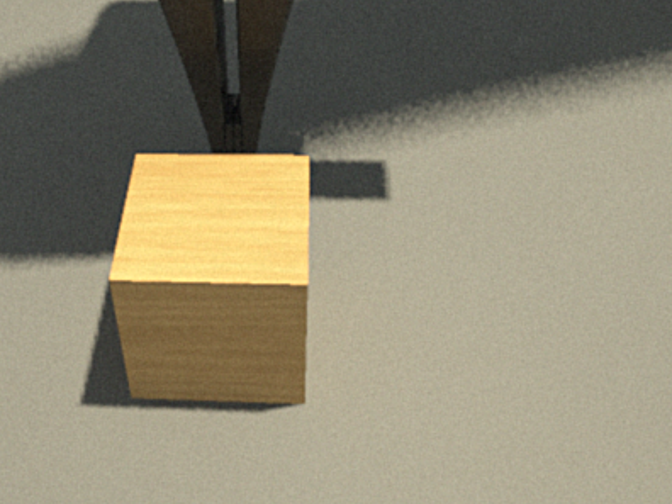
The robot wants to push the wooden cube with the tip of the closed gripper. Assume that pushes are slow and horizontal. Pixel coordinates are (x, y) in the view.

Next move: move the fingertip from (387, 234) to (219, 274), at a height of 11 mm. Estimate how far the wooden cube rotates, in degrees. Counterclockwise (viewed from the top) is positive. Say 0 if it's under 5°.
23
